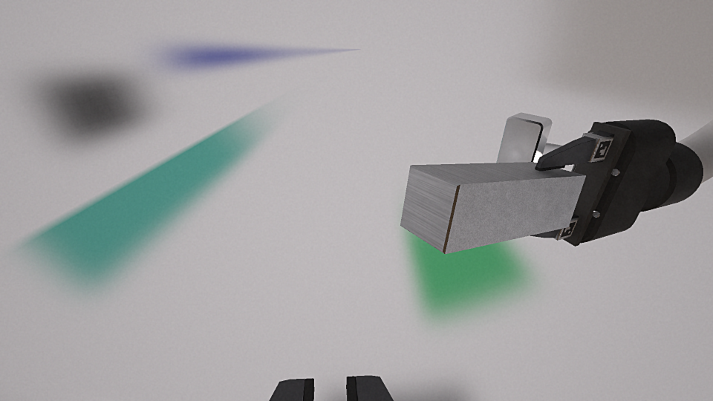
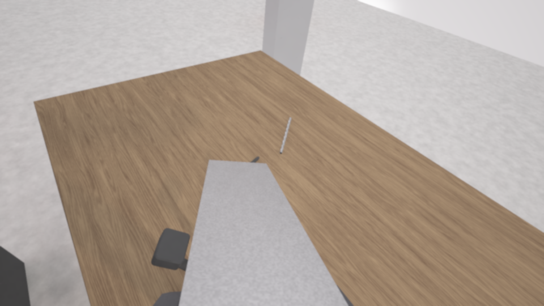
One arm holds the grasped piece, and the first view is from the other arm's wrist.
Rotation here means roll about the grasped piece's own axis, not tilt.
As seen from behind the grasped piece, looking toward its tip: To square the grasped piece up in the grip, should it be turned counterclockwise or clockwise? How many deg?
counterclockwise, 6°
